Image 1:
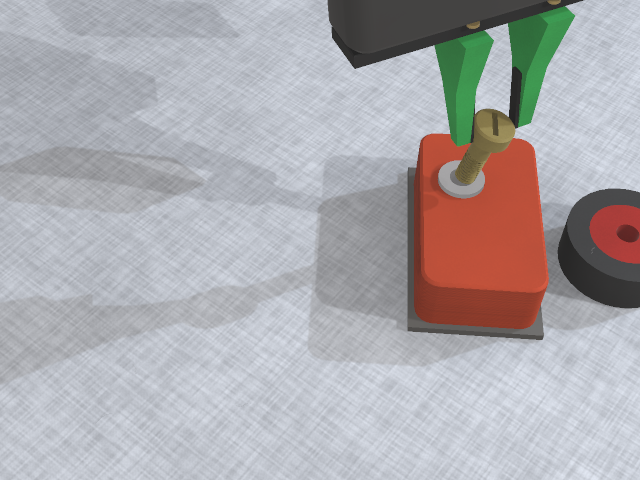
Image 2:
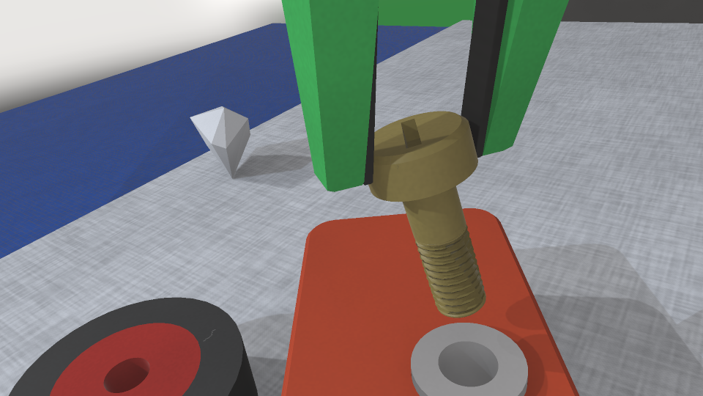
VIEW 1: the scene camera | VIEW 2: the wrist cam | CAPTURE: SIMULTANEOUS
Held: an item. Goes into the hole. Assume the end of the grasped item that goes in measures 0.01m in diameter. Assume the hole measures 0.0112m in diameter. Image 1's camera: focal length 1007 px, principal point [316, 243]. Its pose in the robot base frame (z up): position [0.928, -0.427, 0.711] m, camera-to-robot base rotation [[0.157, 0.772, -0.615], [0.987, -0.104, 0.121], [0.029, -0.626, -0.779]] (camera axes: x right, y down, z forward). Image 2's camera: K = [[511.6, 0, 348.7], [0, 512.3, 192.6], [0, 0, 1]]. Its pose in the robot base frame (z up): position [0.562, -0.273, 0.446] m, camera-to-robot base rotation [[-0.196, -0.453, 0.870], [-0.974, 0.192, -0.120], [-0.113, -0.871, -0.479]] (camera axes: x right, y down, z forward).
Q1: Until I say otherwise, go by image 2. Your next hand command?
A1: Tilt the item's top 13 degrees to the right, pivoting on its tip. Shift the item 1.2 mm to the right and 7.2 mm nearer to the camera. Then guide it straight in.
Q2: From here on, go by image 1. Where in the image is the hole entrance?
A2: [461, 177]
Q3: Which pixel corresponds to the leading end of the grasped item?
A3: [464, 175]
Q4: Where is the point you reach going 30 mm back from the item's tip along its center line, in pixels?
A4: [489, 133]
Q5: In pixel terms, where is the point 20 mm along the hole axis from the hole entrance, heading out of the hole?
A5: [468, 147]
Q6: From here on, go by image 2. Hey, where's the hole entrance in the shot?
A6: [467, 362]
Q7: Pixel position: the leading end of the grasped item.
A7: [461, 301]
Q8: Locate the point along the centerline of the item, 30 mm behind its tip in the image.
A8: [420, 165]
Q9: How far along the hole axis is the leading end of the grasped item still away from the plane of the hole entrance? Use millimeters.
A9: 8.8 mm
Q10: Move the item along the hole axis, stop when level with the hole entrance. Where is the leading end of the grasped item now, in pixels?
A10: [461, 335]
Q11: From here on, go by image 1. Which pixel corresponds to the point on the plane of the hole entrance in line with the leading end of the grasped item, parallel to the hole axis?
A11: [462, 188]
